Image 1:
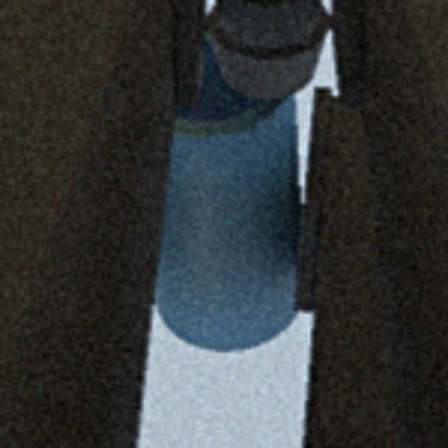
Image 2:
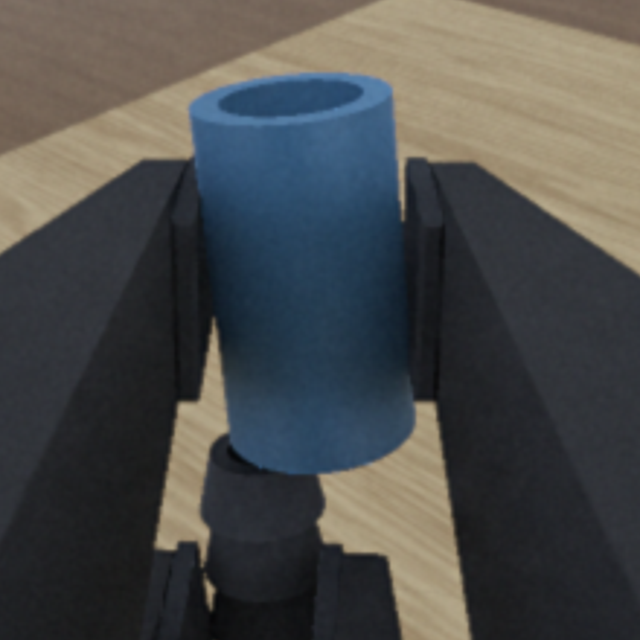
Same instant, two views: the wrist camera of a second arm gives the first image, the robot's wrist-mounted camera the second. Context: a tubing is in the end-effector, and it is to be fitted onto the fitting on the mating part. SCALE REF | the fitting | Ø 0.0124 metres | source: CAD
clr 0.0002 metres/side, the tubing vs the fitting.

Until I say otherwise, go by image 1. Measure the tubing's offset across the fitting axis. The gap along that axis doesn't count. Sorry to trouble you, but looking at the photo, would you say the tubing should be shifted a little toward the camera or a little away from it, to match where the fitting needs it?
toward

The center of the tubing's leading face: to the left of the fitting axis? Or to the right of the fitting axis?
Left

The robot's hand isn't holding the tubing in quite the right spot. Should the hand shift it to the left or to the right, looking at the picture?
It should shift it to the right.

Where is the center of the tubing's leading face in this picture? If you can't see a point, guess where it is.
[209, 79]

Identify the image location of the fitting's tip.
[268, 67]

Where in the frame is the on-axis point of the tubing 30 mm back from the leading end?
[229, 276]

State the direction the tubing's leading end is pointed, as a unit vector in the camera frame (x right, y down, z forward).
[-0.05, -0.83, -0.55]

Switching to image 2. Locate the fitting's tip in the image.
[259, 448]

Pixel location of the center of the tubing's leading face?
[322, 426]

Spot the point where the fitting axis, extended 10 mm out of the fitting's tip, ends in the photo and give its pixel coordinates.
[253, 353]

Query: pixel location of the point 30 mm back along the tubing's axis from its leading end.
[292, 122]

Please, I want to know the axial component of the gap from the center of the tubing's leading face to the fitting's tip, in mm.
2.1 mm

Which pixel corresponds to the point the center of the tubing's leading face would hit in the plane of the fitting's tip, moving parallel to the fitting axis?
[323, 446]

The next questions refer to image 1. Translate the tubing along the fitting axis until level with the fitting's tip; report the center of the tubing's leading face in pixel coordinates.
[209, 64]

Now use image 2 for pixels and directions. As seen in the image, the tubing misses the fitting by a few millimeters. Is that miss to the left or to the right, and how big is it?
To the right, 6.1 mm

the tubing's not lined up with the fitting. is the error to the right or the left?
to the right
